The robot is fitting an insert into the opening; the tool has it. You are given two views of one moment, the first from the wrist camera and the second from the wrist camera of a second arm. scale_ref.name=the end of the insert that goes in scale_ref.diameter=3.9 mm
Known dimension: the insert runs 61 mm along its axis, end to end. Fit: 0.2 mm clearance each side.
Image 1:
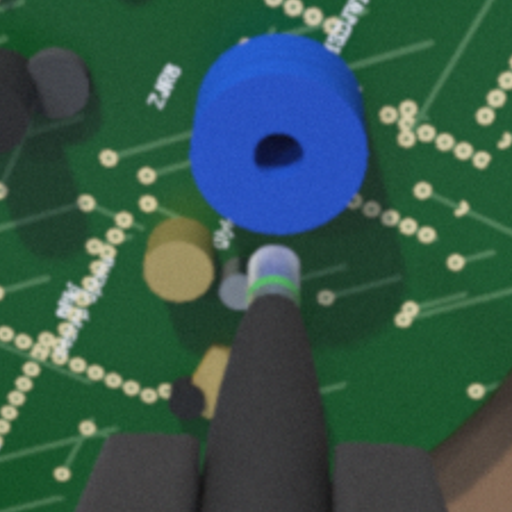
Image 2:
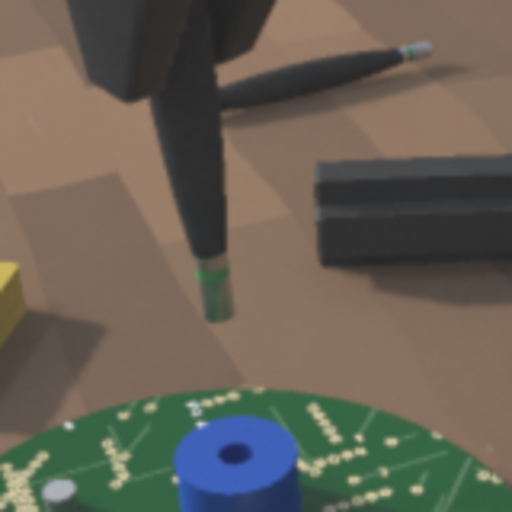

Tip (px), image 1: [274, 268]
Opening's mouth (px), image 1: [278, 155]
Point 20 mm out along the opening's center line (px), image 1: [274, 267]
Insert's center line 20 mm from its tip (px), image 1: [269, 400]
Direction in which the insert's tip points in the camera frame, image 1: [0.03, -0.42, 0.91]
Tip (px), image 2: [219, 314]
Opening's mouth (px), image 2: [235, 453]
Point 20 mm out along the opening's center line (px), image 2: [221, 318]
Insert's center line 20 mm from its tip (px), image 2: [193, 156]
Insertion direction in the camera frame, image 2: [0.07, 0.76, 0.64]
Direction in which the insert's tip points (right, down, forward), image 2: [0.13, 0.79, 0.60]
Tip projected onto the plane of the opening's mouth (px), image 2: [234, 452]
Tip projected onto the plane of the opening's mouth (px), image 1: [278, 153]

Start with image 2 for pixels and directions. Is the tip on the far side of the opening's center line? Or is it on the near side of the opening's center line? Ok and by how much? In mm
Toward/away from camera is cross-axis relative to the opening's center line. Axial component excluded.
0.2 mm to the far side

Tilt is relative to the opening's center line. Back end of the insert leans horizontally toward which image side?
Left

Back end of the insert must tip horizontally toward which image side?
Right

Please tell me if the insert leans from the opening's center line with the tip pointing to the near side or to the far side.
Near side

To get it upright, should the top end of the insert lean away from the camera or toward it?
toward
